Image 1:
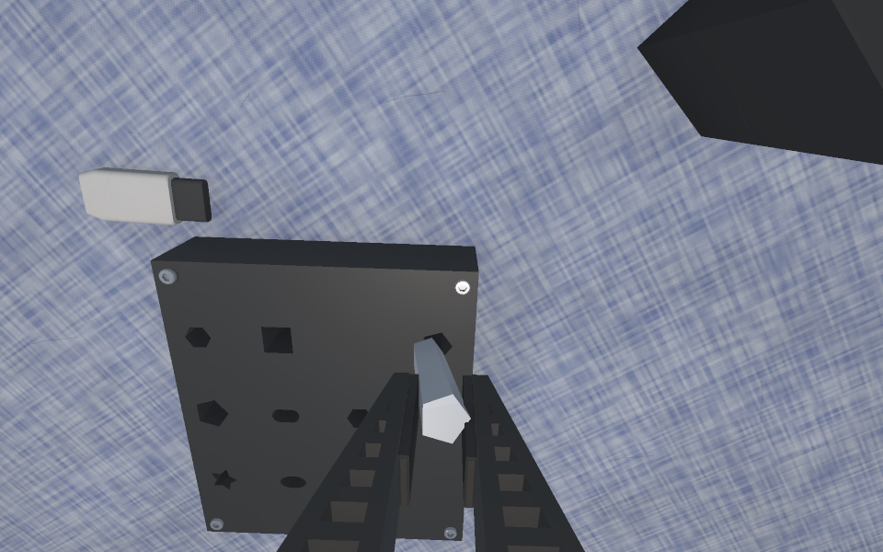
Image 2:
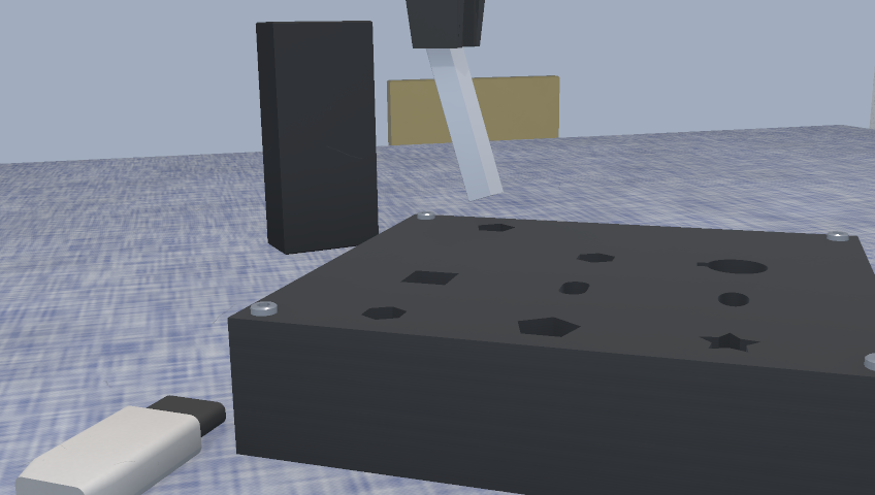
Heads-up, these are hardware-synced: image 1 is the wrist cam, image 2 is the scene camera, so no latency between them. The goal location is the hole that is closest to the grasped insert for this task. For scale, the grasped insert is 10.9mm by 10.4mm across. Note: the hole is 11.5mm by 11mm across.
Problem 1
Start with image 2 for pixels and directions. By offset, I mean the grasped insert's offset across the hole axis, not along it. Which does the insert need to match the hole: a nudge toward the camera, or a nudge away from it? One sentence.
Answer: It needs a nudge away from the camera.
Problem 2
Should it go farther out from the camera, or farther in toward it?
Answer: Farther out from the camera, 2.4 mm.
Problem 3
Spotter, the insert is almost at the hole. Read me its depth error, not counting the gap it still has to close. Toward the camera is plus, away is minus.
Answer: +2.4 mm
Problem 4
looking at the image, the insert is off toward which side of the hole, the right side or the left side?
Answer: the left side
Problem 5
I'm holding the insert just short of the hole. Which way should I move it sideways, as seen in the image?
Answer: Right.
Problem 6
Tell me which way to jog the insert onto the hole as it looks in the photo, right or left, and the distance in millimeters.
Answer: Right, 3.1 millimeters
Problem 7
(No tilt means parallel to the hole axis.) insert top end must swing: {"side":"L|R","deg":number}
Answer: {"side":"R","deg":16}
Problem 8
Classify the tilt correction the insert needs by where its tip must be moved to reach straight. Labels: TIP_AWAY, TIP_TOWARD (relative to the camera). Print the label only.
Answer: TIP_AWAY
